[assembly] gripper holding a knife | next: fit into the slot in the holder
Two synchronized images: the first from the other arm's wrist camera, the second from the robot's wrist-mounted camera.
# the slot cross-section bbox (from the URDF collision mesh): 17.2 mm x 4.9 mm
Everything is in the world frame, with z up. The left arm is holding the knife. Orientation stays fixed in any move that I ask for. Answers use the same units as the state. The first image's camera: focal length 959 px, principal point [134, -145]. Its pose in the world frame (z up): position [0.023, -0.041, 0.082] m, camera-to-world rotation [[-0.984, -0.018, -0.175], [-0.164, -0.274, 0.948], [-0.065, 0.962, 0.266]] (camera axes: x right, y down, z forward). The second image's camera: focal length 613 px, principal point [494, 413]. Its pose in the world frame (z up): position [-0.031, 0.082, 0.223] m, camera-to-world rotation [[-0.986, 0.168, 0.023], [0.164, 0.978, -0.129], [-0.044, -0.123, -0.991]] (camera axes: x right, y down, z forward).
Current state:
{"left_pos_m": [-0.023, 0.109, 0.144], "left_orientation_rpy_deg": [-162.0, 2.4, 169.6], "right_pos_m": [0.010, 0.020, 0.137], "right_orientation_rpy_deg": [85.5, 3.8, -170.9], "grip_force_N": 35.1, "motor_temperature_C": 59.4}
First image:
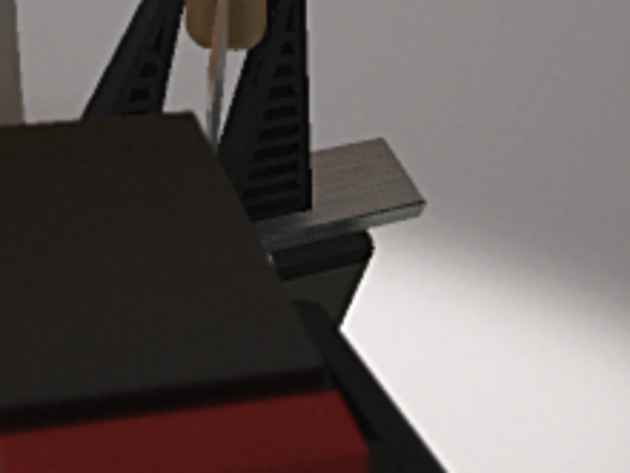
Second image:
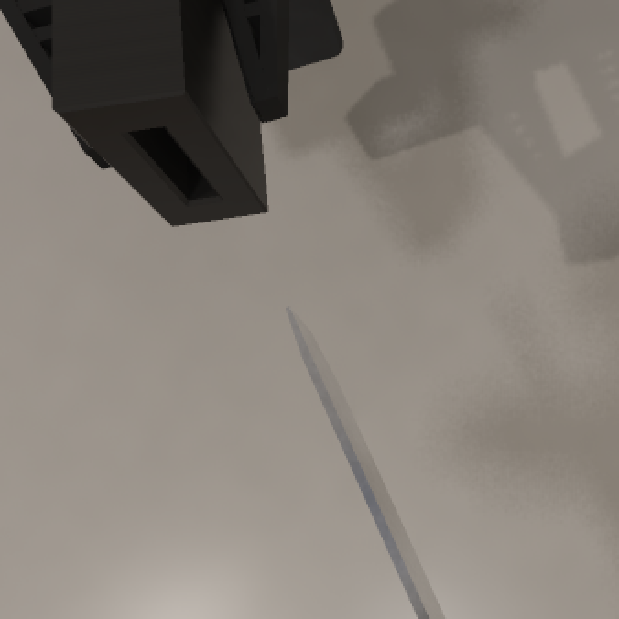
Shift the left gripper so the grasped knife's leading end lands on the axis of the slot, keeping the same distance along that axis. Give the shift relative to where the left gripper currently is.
[0.018, 0.000, -0.004]

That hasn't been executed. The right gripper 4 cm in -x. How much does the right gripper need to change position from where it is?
[-0.040, 0.000, 0.000]
